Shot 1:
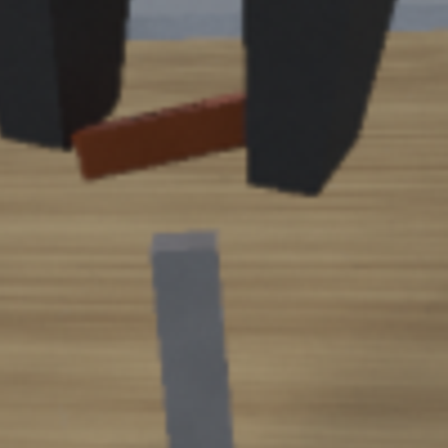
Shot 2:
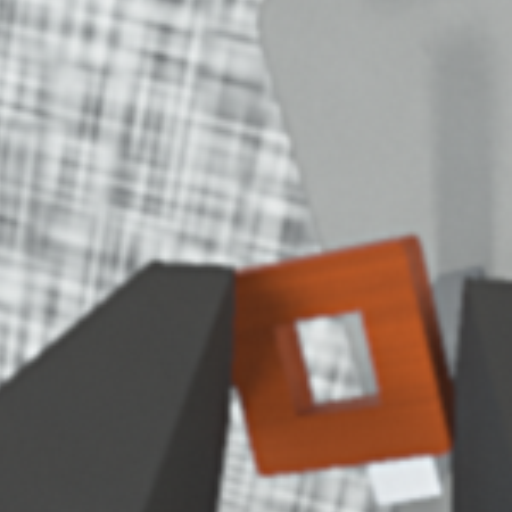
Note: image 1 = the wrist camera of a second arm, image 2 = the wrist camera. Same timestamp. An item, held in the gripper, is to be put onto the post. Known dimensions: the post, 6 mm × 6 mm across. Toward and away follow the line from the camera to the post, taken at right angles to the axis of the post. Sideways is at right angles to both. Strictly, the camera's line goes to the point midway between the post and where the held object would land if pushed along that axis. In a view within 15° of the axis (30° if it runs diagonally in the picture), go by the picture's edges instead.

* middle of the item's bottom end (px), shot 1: [177, 155]
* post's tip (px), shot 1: [183, 240]
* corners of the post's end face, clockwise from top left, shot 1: [152, 234], [216, 229], [216, 247], [150, 252]
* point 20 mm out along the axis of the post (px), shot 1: [165, 26]
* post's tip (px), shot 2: [401, 470]
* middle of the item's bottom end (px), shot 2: [346, 352]
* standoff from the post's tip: 4.8 mm
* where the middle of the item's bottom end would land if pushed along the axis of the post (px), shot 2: [357, 332]
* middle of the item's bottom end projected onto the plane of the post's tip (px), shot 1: [181, 202]
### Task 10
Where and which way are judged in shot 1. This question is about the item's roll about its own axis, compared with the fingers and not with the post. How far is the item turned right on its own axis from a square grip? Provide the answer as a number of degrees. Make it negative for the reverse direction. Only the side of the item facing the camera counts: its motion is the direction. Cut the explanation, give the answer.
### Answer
17
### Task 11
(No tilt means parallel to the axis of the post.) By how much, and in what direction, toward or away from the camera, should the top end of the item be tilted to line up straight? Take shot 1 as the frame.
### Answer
9° toward the camera
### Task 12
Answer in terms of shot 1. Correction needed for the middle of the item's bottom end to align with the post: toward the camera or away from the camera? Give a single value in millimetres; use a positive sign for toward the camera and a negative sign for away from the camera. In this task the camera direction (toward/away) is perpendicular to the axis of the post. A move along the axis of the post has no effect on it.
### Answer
13.8
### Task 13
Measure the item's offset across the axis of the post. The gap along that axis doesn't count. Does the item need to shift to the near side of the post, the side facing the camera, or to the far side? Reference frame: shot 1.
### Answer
near
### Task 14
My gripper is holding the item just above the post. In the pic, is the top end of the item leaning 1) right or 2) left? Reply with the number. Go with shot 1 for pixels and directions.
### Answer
2
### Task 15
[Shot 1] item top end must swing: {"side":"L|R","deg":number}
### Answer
{"side":"R","deg":8}
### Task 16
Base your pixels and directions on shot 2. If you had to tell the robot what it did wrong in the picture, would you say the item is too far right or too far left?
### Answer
I'd say it's too far left.
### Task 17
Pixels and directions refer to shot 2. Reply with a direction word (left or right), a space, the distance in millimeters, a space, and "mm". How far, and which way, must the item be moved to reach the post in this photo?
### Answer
right 8.6 mm
